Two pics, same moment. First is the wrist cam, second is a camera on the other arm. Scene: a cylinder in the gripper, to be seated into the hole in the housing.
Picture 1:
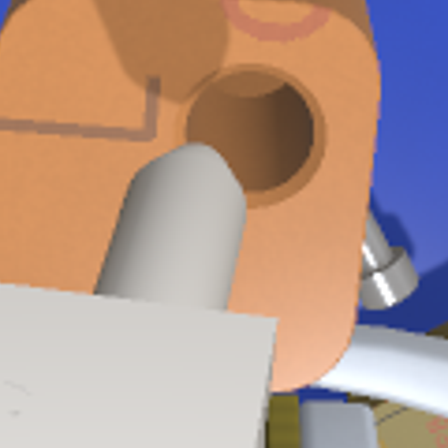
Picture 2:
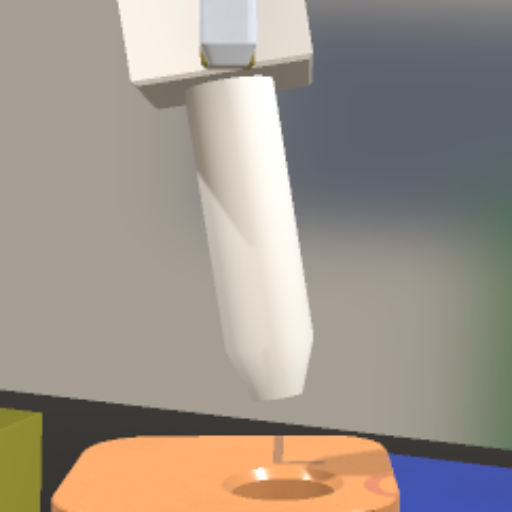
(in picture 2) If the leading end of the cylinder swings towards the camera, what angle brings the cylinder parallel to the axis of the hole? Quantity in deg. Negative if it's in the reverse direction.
-5.9
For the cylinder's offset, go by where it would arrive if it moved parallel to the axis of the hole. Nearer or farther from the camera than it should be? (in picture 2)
farther
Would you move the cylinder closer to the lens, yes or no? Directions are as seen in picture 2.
Yes
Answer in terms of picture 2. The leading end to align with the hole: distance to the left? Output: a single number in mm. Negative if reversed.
-0.5
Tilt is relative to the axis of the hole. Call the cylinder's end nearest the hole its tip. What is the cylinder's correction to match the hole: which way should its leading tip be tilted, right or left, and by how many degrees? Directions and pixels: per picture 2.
Left, 8.5 degrees
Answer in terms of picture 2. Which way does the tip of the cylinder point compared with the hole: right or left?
Right
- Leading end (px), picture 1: (195, 172)
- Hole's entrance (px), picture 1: (249, 136)
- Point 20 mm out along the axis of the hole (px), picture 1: (251, 217)
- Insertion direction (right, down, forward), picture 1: [0.00, -0.27, 0.96]
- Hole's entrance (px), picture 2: (282, 483)
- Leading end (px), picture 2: (278, 396)
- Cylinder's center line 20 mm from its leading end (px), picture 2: (251, 227)
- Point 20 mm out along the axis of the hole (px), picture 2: (281, 310)
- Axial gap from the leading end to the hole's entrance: 9.2 mm
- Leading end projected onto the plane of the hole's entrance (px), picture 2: (278, 472)
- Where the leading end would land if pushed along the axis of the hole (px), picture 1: (197, 137)
